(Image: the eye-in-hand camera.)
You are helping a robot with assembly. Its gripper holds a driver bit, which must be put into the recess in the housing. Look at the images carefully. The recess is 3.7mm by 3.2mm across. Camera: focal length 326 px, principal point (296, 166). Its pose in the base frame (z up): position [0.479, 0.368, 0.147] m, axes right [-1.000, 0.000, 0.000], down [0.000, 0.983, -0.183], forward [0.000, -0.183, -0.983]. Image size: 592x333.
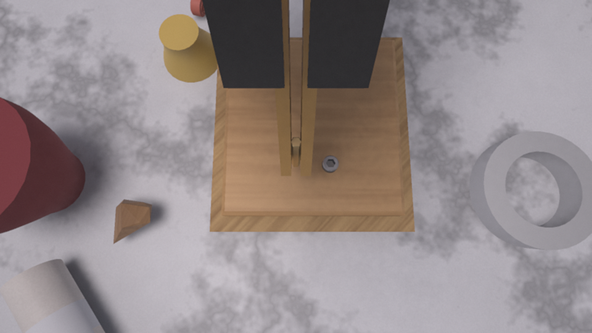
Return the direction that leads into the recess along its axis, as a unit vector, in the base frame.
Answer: [0.00, 0.00, -1.00]
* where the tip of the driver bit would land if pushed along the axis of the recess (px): (295, 165)
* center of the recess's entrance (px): (330, 163)
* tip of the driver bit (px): (295, 163)
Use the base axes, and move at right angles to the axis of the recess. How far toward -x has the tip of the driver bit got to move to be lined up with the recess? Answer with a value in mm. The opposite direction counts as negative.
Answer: 13.3
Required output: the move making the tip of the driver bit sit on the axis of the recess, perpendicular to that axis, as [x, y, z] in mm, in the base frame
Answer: [-13.3, -0.9, 0.0]
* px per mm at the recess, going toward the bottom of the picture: 2.6
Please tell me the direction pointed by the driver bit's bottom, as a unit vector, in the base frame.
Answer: [0.00, -0.01, -1.00]
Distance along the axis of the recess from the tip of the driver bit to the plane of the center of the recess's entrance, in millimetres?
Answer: Can't tell exactly from nearly end-on: about 0 to 9 mm. A side view would help.
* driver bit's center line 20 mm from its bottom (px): (296, 151)
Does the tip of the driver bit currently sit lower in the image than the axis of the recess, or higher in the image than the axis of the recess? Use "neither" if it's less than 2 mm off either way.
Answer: neither
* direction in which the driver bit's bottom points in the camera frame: [0.00, 0.18, 0.98]
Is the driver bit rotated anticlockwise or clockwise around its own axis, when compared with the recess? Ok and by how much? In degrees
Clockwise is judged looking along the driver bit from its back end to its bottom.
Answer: Unclear from this view: somewhere between 16.0 deg clockwise and 13.0 deg anticlockwise. I'd look again from closer, or from another side.
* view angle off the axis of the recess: 12.7 deg
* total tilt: 0.4 deg
